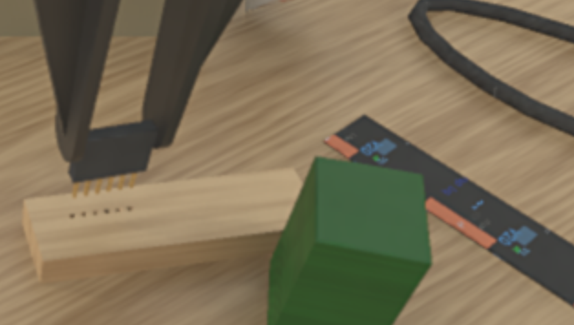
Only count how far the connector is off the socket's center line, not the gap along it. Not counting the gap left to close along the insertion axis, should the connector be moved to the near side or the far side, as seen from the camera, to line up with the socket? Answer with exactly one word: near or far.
near
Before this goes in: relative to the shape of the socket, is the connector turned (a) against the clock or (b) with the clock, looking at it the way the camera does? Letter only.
a
